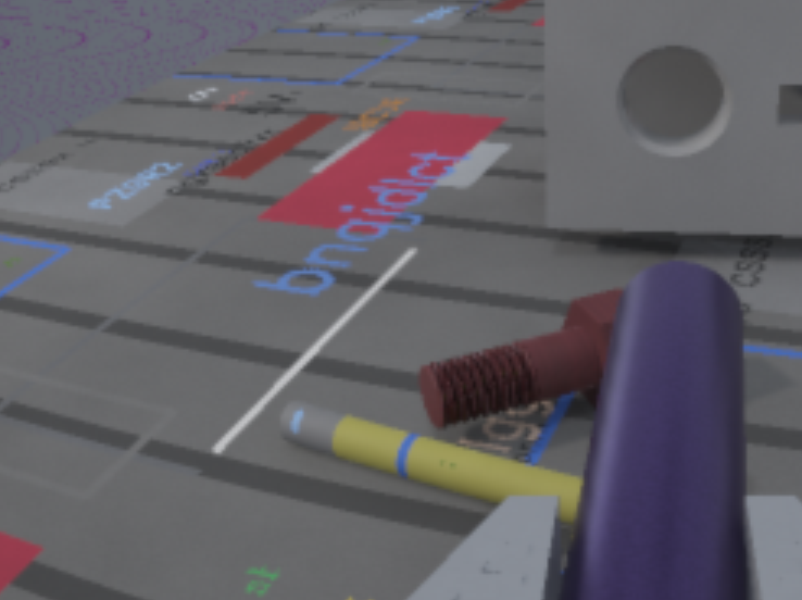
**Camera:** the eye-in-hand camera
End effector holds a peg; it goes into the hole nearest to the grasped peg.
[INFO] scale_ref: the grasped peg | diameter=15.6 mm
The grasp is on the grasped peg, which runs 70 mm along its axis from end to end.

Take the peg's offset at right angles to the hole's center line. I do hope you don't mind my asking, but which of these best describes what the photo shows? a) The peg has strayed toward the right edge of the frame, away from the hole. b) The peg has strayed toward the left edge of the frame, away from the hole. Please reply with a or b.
a
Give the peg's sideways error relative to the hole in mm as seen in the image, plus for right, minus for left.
+1.3 mm
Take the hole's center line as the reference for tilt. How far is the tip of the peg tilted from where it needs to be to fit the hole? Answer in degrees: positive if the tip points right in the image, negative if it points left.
+2.0°
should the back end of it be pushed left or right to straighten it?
right
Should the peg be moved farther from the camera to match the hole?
No
